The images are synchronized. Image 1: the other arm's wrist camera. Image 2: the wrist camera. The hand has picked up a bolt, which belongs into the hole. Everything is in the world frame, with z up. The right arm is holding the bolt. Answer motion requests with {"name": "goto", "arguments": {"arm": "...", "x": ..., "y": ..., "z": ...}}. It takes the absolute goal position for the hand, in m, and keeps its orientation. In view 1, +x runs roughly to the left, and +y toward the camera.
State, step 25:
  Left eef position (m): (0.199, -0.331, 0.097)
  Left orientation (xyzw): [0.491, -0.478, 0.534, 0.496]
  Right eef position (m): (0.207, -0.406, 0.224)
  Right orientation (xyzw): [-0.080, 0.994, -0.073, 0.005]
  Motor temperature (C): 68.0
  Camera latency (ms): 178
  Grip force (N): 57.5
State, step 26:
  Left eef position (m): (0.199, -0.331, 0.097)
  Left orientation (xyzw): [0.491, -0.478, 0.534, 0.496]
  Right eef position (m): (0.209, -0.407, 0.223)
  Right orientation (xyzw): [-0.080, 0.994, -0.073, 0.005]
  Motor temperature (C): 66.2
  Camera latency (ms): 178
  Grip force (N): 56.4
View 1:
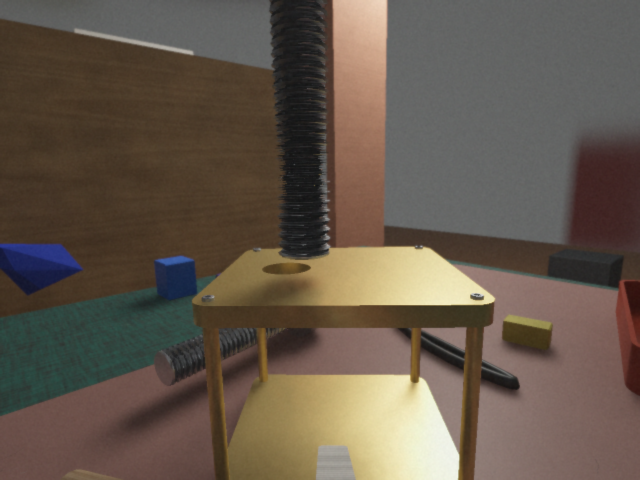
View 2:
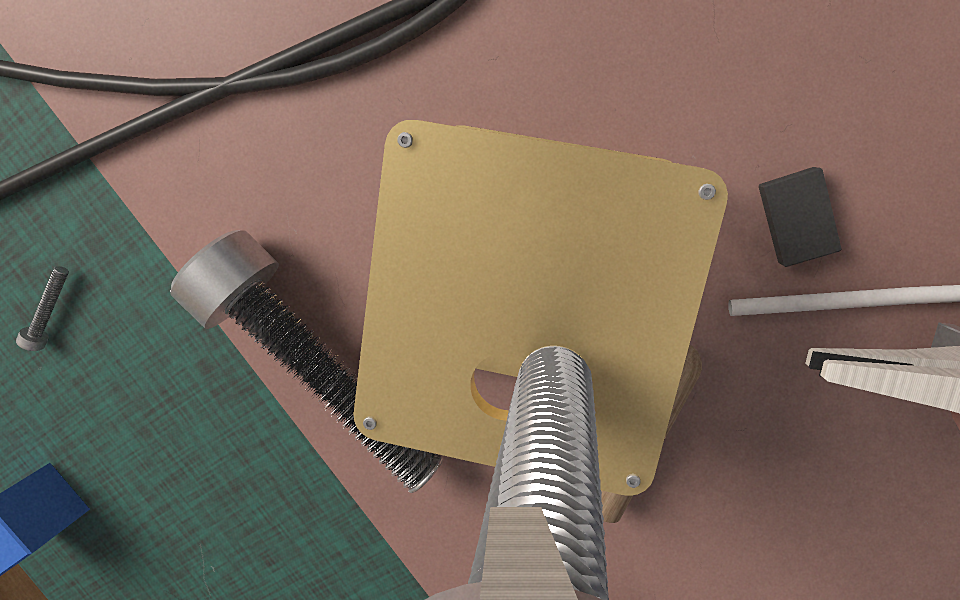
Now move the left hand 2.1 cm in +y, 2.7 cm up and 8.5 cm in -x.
{"name": "goto", "arguments": {"arm": "left", "x": 0.114, "y": -0.310, "z": 0.124}}
